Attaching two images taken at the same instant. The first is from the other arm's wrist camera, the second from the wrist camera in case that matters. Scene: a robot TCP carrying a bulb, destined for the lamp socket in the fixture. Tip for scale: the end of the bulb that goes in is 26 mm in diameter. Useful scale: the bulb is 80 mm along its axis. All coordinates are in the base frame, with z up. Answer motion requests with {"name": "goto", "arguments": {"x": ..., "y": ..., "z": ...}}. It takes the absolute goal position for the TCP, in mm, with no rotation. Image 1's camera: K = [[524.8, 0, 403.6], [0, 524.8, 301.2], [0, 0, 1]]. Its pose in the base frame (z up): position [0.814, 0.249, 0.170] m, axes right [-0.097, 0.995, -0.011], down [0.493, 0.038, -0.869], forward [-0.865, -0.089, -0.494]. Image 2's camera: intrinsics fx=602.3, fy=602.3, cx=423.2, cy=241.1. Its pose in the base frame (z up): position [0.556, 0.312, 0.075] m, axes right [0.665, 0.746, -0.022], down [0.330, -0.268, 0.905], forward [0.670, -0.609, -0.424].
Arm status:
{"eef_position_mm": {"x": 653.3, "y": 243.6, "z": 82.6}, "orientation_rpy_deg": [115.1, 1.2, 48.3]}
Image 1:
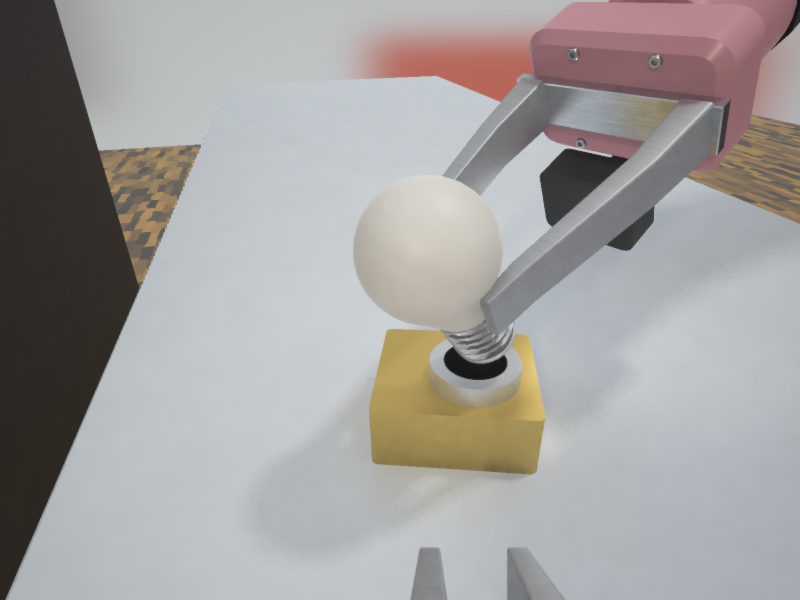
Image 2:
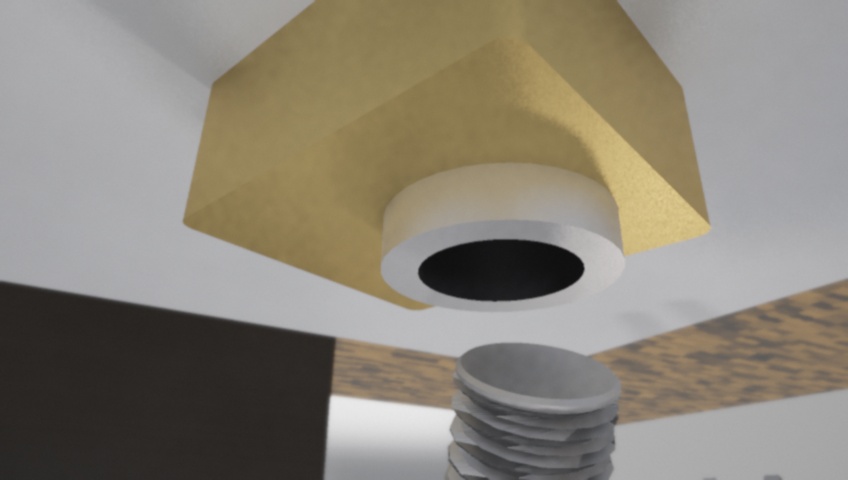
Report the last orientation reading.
[115.1, 1.2, 48.3]
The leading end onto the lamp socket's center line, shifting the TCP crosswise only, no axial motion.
{"name": "goto", "arguments": {"x": 649.0, "y": 240.3, "z": 82.6}}
